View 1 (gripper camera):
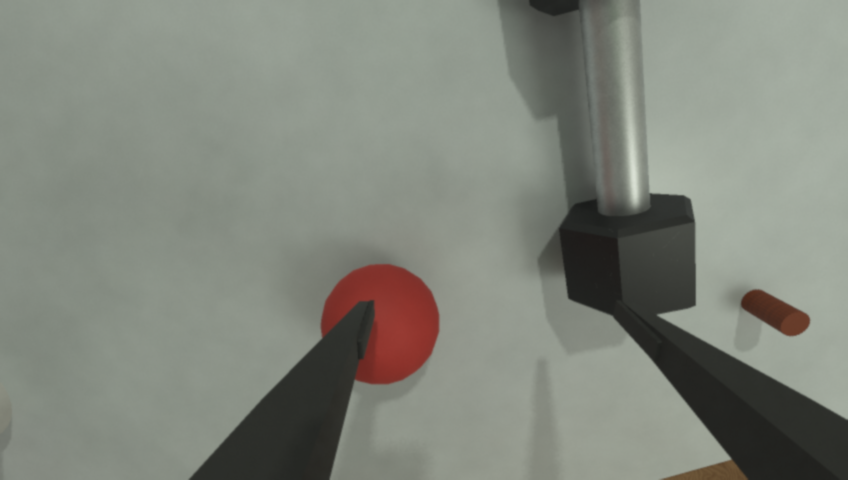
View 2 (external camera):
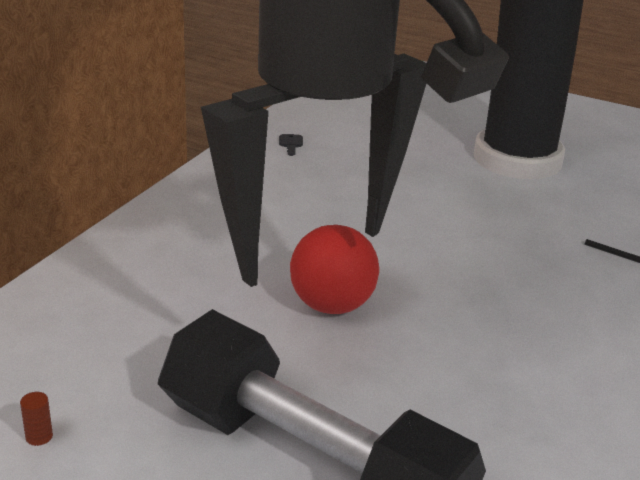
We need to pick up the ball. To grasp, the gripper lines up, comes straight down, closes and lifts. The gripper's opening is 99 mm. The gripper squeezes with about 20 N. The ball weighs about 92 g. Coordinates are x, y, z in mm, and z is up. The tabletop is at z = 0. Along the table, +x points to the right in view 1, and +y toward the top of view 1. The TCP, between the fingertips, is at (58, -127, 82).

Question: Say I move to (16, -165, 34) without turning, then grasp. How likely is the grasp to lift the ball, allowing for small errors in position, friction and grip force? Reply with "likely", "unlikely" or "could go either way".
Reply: likely

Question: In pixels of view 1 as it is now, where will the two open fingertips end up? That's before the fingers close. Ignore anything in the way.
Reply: (314, 325) and (487, 326)

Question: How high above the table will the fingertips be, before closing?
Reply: 34 mm
